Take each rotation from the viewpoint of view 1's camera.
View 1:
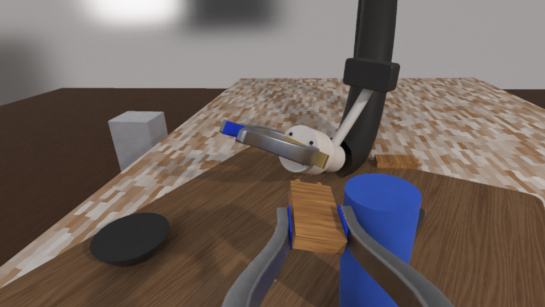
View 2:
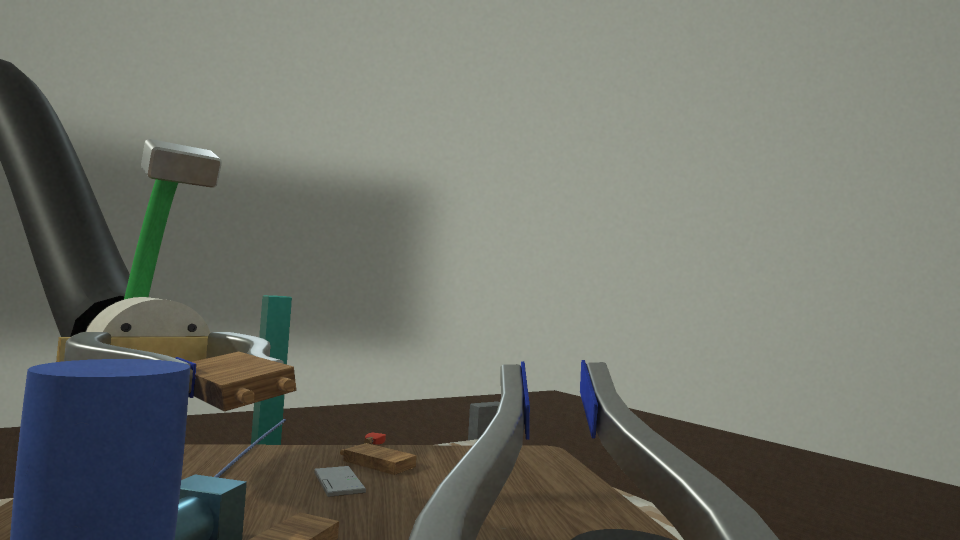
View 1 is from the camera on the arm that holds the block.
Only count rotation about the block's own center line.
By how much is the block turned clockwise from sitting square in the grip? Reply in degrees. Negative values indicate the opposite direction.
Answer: 11

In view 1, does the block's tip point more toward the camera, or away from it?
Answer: away
